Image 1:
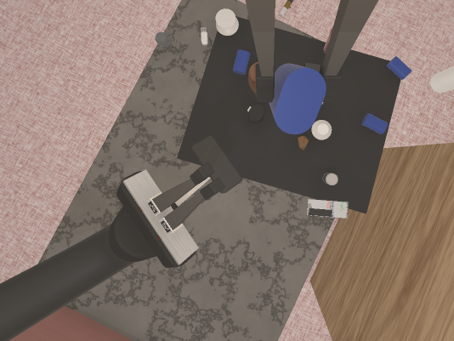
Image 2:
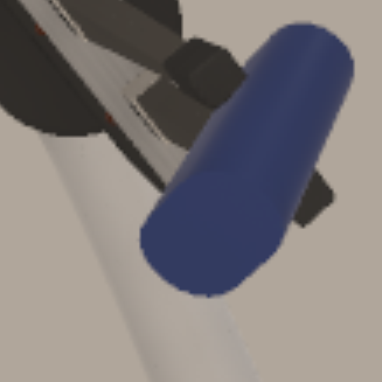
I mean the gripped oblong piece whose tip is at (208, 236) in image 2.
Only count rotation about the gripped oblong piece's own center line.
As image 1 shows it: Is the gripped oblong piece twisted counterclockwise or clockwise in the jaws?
Clockwise
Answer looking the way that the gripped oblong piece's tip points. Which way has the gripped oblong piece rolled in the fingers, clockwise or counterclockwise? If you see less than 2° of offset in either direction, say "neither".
Clockwise
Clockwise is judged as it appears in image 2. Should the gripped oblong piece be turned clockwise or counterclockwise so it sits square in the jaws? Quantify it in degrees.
19° clockwise
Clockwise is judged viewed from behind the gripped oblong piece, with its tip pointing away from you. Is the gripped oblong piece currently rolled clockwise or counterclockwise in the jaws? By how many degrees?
19° clockwise
